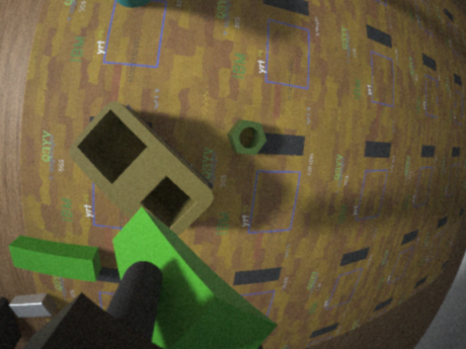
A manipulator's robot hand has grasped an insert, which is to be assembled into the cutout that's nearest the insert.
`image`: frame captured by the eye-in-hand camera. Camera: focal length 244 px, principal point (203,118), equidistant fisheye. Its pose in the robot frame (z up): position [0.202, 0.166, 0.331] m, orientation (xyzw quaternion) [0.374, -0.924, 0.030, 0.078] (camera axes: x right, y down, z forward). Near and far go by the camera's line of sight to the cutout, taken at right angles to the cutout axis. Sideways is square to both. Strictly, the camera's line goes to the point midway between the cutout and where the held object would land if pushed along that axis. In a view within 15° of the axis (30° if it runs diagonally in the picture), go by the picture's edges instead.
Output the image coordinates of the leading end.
(144,236)
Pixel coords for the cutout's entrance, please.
(168,203)
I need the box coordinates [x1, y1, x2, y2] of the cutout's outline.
[140, 176, 195, 228]
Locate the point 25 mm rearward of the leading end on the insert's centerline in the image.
(151,249)
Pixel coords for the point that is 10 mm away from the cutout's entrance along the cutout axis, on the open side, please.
(167,205)
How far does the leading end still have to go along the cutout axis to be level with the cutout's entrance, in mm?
Unclear at this size: roughly 43 to 67 mm. A closer look would help.
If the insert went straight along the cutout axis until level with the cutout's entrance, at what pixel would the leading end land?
(153,218)
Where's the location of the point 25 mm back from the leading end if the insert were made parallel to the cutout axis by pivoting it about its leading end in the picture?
(138,250)
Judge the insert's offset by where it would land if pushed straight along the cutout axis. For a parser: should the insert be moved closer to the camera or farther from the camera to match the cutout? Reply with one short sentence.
It should be moved closer to the camera.
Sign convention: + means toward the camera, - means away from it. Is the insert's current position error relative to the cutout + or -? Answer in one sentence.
The error is -.
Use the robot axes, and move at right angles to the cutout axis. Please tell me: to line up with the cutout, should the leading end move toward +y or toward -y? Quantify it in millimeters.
-y, 21.2 mm
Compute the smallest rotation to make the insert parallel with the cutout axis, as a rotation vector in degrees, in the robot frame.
[-15, 14, 2]
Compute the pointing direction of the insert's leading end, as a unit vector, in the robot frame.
[0.10, 0.25, -0.96]
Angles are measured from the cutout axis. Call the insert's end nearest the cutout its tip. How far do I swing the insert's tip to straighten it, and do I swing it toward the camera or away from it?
9°, toward the camera
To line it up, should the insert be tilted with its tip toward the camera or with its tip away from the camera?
Tilt it 9° with its tip toward the camera.
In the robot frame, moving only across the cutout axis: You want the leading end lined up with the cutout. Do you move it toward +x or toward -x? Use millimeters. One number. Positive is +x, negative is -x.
0.3
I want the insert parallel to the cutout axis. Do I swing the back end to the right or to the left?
Left
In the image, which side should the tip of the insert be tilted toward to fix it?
Right
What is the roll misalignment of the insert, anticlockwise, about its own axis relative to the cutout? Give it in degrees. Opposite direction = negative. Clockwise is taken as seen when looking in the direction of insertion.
1
